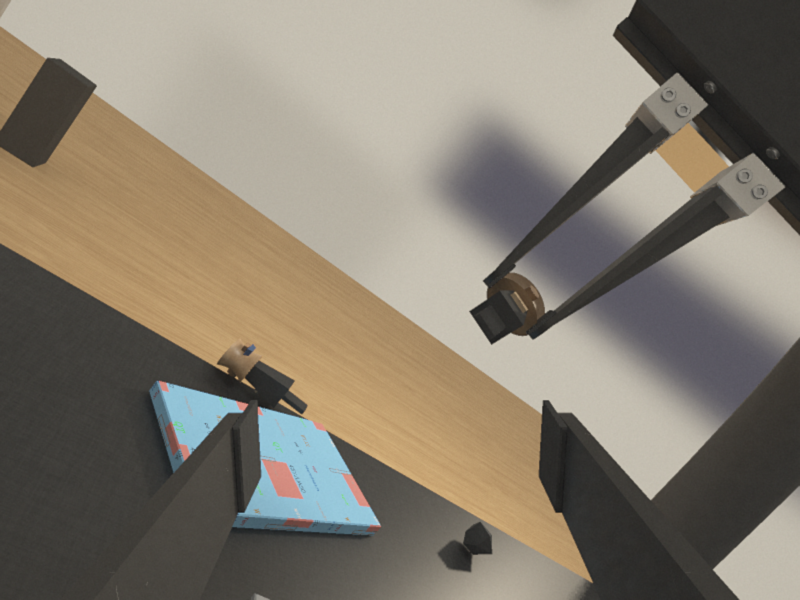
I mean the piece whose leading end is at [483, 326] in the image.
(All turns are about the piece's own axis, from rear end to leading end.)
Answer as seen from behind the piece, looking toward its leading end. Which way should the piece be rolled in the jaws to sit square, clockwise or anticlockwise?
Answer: clockwise

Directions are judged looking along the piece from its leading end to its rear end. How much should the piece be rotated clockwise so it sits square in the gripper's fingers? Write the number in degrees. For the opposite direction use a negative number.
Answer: -6

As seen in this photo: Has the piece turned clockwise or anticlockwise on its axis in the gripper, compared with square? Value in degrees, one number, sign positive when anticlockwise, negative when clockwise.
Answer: -6
